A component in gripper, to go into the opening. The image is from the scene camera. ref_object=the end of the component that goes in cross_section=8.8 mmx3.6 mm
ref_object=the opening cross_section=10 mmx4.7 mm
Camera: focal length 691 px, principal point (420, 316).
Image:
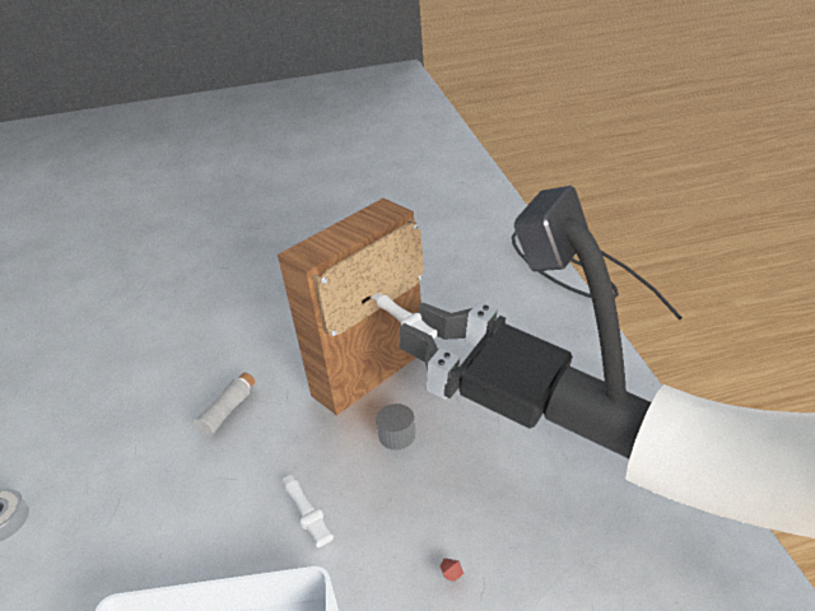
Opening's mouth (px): (366, 299)
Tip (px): (375, 295)
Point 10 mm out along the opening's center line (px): (374, 304)
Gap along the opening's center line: 1.8 mm
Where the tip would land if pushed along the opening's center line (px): (374, 294)
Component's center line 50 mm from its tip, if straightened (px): (419, 320)
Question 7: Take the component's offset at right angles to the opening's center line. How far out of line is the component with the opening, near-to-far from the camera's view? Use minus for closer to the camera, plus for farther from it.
+5.9 mm
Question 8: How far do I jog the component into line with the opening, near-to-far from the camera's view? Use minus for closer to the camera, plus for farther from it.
-5.9 mm
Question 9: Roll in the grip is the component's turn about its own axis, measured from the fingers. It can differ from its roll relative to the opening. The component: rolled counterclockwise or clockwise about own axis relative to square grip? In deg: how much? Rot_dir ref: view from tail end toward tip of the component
Hard to tell from this view: somewhere between 22 degrees clockwise and 20 degrees counterclockwise. I'd look again from closer, or from another side.
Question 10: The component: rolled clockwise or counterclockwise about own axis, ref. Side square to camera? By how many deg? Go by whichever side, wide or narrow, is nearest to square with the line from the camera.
Can't tell exactly from this view: probably between 56 degrees clockwise and 13 degrees clockwise. I'd look again from closer, or from another side.
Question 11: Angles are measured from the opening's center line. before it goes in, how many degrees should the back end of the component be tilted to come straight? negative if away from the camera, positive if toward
-4°
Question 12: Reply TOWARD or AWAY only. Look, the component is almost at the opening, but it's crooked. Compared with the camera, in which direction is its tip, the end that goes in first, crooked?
AWAY
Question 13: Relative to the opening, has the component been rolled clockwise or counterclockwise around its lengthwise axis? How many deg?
Can't tell exactly from this view: probably between 26 degrees clockwise and 17 degrees counterclockwise. I'd look again from closer, or from another side.
